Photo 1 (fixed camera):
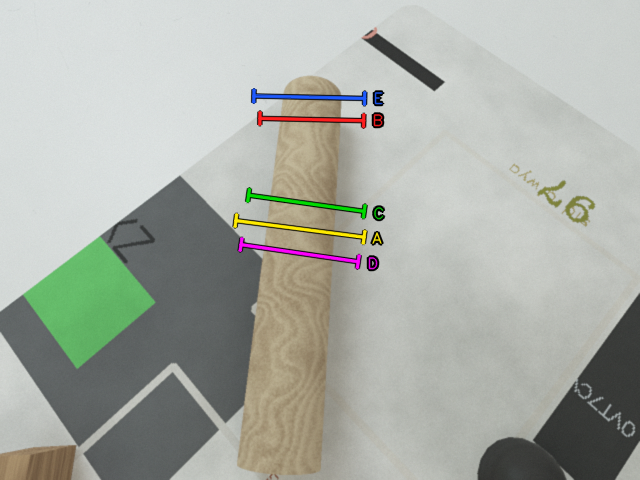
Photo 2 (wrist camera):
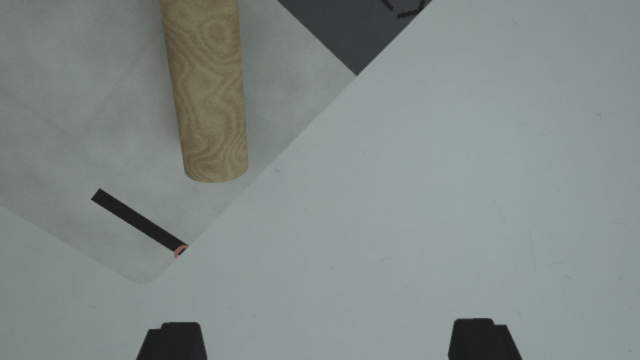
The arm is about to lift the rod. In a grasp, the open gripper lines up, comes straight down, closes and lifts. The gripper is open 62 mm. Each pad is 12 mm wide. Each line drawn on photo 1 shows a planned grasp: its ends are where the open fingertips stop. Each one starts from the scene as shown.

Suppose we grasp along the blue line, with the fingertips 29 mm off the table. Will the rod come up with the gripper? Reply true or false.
false

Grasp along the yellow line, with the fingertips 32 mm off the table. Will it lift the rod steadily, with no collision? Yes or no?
No

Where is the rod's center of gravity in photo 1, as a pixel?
[298, 249]
